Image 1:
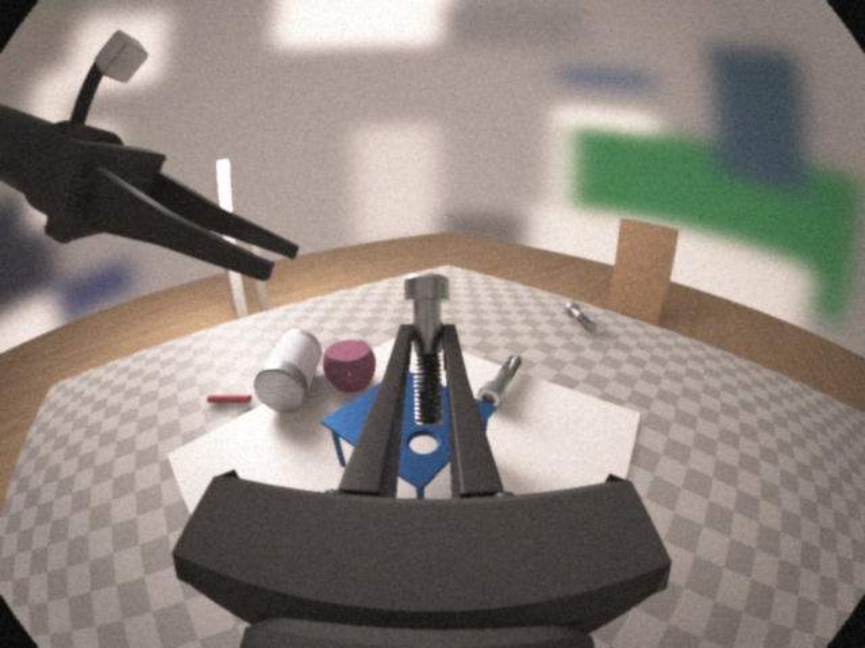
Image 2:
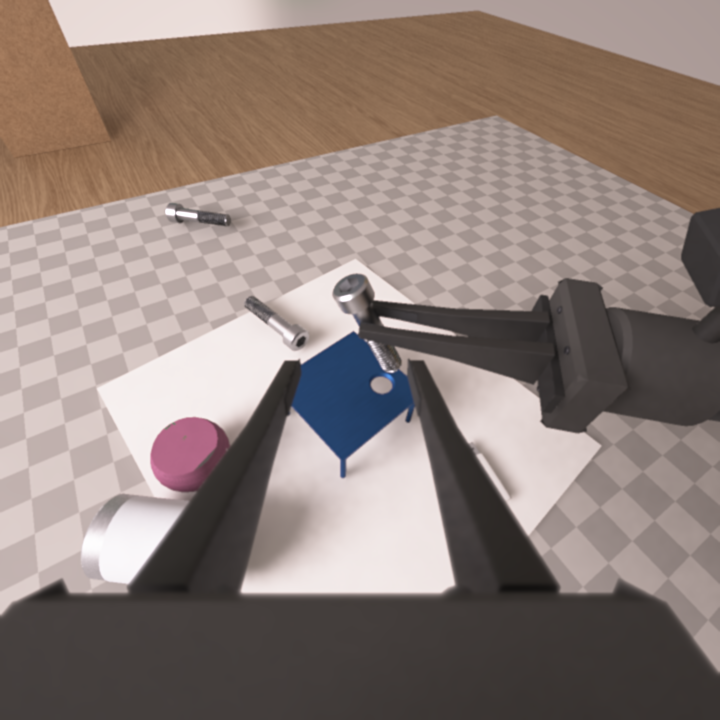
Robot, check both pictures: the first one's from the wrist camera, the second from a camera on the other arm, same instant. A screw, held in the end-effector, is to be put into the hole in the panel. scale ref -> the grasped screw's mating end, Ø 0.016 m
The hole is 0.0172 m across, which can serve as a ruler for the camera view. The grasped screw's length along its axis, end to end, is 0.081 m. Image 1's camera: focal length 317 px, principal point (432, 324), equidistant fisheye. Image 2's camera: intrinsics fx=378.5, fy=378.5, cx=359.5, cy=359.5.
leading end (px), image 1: (429, 422)
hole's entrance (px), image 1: (423, 441)
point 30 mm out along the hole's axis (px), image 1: (422, 404)
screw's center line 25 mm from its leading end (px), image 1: (428, 378)
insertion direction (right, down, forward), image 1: [0.00, 0.91, 0.41]
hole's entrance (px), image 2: (381, 383)
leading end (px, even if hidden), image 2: (392, 364)
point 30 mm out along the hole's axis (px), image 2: (385, 360)
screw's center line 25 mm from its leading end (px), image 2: (380, 343)
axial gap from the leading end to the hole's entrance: 21 mm
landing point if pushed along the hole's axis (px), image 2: (389, 380)
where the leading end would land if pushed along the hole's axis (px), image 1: (429, 448)
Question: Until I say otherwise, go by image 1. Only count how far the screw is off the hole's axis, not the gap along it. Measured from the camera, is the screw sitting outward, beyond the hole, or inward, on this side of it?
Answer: Inward
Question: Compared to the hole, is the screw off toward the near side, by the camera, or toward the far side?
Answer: Toward the near side, 6 mm.
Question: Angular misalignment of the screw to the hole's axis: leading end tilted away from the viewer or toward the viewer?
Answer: toward
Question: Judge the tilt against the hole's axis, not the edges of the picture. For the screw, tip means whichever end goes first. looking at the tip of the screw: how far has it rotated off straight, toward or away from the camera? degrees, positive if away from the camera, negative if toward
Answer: -26°
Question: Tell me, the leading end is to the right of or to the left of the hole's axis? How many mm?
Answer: right, 3 mm
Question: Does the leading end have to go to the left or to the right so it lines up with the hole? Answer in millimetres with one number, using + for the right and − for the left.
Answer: -3
